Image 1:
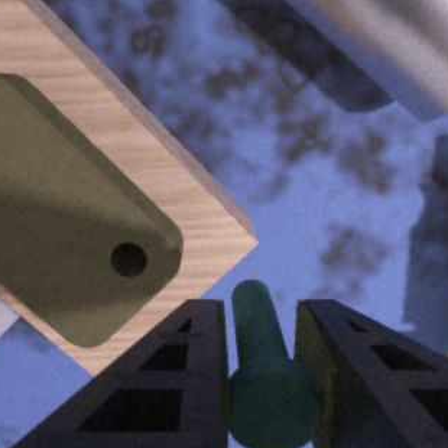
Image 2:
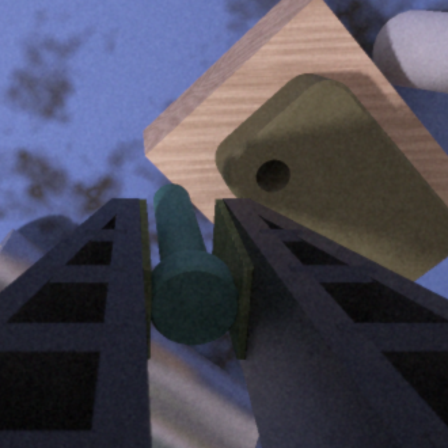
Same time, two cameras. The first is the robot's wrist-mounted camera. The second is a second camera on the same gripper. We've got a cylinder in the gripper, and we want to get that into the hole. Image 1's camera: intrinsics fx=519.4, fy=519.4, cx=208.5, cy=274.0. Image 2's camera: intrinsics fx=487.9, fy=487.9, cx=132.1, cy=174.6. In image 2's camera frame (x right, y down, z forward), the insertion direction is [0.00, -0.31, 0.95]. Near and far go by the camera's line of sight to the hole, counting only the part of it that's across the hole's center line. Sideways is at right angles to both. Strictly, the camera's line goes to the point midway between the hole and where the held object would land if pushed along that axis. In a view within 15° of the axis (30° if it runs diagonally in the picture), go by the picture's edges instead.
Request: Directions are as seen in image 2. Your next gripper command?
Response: Move the cylinder 21.9 mm right and 13.9 mm farther from the camera. Then push it straight in.
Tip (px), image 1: (251, 297)
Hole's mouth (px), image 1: (128, 260)
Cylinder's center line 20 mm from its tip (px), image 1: (260, 347)
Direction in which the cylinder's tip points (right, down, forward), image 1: [0.00, -0.34, 0.94]
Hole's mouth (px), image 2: (273, 176)
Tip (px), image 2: (171, 200)
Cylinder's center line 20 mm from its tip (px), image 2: (181, 245)
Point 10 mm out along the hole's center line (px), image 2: (285, 190)
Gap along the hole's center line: 19.4 mm
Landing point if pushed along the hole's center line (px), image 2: (165, 171)
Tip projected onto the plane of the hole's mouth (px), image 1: (244, 264)
